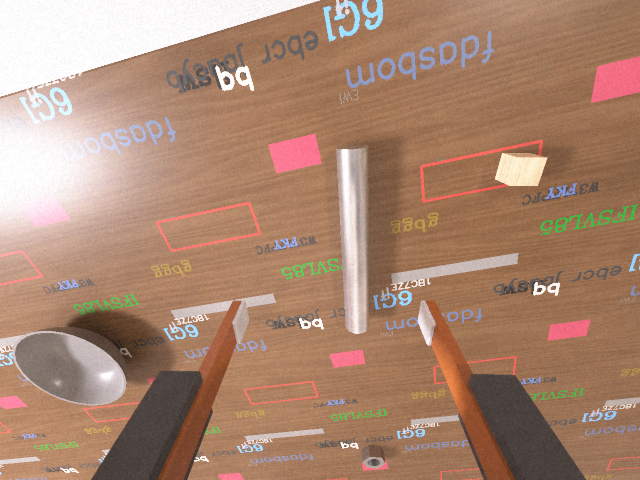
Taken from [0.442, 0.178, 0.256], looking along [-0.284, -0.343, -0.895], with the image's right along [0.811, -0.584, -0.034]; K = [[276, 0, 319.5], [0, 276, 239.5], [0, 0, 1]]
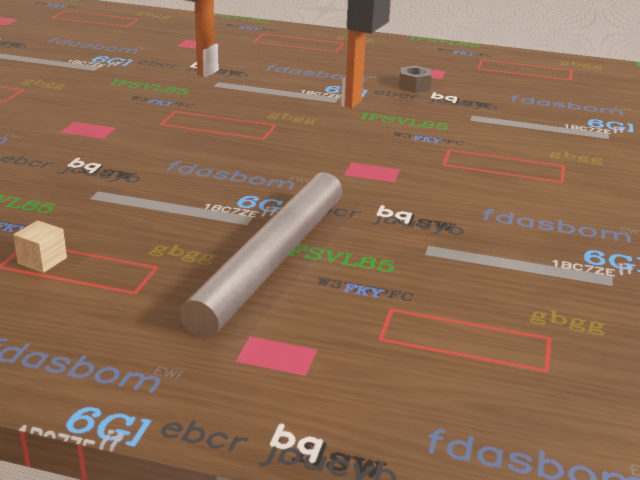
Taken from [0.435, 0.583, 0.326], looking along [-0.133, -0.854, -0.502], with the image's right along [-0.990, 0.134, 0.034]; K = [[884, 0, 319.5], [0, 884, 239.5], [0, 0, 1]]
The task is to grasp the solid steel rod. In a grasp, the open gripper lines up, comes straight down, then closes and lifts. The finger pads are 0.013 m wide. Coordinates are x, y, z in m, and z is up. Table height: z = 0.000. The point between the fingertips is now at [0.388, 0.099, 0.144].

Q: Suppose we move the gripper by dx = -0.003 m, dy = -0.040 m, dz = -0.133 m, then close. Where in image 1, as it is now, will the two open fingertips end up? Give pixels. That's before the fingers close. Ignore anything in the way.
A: [307, 248] and [396, 248]

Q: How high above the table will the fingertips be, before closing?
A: 0.011 m

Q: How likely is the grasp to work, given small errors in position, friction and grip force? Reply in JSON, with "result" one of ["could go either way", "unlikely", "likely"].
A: {"result": "likely"}

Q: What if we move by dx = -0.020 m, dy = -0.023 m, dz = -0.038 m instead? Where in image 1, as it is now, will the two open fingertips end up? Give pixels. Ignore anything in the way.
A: [263, 307] and [391, 307]

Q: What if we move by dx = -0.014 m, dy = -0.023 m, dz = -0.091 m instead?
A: [282, 263] and [385, 263]

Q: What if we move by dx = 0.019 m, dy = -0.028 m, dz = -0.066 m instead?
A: [314, 264] and [433, 263]

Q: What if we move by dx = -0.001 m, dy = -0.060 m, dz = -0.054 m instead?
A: [317, 314] and [433, 314]

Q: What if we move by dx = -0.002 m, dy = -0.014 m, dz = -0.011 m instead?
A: [267, 314] and [422, 315]

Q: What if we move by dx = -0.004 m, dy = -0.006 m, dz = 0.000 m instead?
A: [249, 320] and [416, 321]
